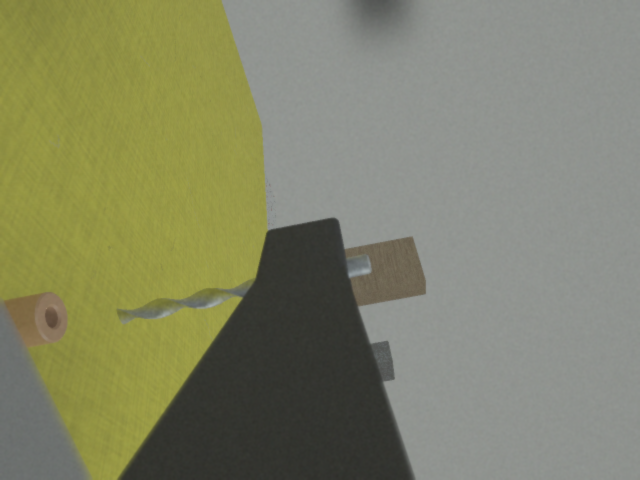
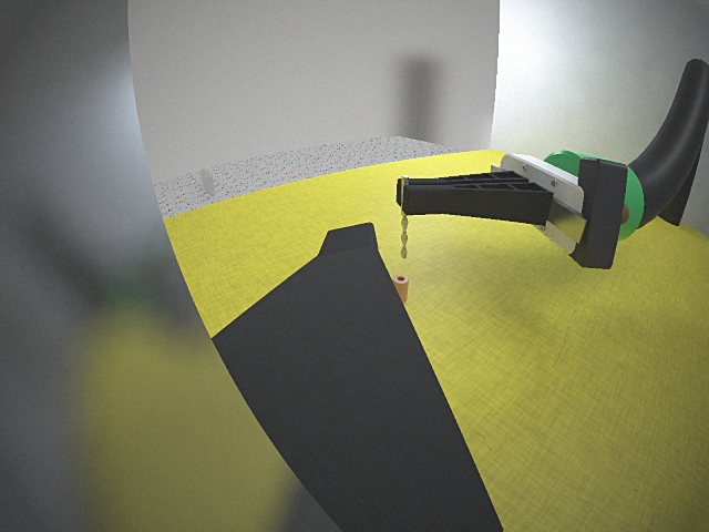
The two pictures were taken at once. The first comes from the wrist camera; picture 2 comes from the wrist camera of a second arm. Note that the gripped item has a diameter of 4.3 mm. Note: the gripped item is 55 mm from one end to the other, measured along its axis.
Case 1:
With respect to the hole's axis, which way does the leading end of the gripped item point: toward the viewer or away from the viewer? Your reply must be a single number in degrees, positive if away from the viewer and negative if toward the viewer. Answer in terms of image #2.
+1
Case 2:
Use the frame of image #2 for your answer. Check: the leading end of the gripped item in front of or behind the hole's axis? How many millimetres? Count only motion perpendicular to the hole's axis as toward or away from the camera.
3 mm behind
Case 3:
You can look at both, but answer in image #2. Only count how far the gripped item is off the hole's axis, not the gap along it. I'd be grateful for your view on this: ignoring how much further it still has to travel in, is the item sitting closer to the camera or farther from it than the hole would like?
farther
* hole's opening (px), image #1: (53, 316)
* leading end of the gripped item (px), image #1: (120, 316)
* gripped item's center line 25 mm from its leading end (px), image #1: (233, 292)
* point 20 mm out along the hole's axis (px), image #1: (140, 300)
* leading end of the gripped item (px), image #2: (403, 257)
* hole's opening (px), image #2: (400, 278)
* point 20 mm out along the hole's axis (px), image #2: (403, 252)
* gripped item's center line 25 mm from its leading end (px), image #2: (404, 222)
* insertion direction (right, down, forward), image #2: [-0.01, 0.84, 0.54]
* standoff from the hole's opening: 15 mm
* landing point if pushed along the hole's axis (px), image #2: (401, 276)
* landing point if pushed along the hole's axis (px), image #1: (54, 328)
